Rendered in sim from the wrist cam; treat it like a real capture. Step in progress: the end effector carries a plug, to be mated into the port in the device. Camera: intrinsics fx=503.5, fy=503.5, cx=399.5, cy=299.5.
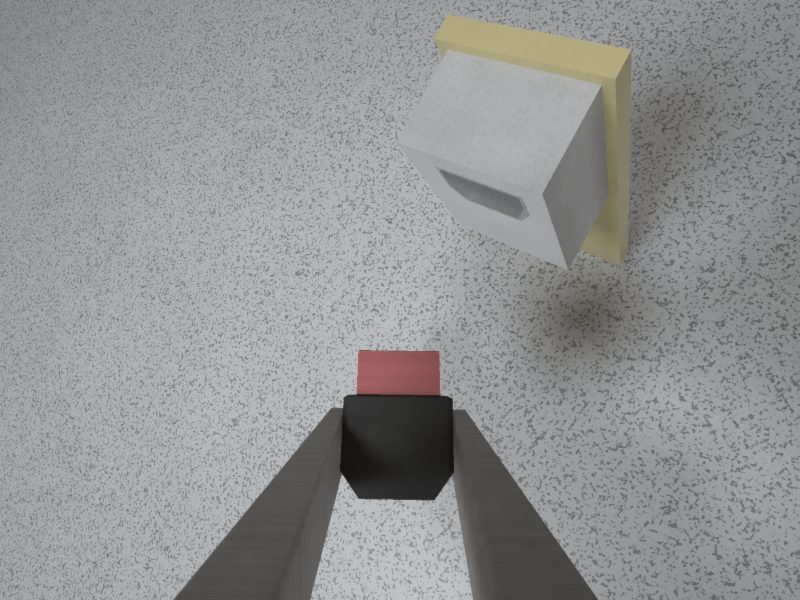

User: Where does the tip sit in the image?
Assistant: [399, 356]
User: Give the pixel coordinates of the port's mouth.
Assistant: [485, 196]
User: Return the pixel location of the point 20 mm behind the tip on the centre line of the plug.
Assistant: [397, 436]
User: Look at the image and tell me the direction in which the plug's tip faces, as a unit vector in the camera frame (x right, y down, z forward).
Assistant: [0.02, -0.95, 0.32]
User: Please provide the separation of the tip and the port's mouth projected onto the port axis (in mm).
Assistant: 43.0
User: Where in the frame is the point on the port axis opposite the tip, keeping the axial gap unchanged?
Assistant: [395, 359]
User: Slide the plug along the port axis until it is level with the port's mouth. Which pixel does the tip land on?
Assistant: [479, 210]
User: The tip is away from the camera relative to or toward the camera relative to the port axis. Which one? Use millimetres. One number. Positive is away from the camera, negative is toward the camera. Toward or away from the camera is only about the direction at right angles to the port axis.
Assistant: +13.4
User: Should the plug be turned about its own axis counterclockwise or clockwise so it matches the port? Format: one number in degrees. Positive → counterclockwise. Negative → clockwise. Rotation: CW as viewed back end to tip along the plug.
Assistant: +22
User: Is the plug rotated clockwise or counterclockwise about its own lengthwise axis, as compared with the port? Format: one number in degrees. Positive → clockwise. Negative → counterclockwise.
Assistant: +22
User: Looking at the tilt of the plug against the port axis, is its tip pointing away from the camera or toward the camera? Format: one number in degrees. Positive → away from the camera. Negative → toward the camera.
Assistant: +19
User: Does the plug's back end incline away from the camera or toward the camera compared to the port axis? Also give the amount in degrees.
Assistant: 19 degrees toward
